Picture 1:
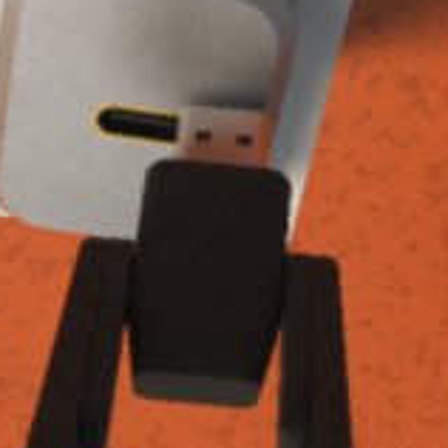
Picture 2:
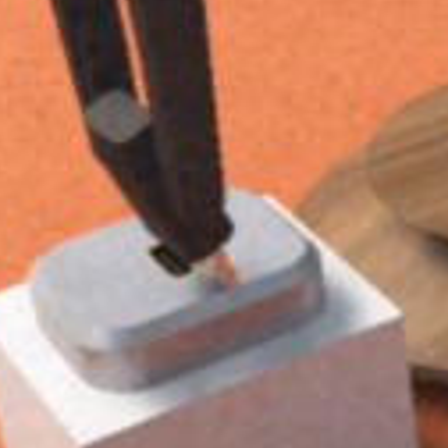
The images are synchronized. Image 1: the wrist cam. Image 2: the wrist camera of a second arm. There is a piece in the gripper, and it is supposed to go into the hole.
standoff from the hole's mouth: 0.06 cm
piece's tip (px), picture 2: (218, 271)
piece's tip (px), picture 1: (226, 113)
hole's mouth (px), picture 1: (145, 125)
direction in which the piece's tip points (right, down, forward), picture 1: [0.05, -0.77, 0.64]
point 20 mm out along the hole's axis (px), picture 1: (126, 283)
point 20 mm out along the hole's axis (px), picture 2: (144, 116)

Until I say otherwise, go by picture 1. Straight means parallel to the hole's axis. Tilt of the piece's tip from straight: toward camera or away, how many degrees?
Toward, 20°

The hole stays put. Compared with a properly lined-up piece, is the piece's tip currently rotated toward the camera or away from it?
The tip is rotated 20° toward the camera.
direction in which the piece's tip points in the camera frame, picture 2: [0.34, 0.66, 0.67]
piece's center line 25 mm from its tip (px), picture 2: (120, 121)
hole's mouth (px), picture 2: (171, 260)
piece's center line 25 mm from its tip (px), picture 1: (196, 379)

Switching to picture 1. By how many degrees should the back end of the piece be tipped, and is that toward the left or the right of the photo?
2°, toward the right.

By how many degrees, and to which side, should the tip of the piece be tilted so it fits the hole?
2° to the left

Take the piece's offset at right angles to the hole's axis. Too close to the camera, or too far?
Too close.

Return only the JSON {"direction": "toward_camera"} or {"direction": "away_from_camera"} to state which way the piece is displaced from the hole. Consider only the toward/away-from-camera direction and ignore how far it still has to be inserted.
{"direction": "toward_camera"}
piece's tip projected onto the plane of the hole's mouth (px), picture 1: (226, 109)
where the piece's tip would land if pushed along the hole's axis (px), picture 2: (219, 276)
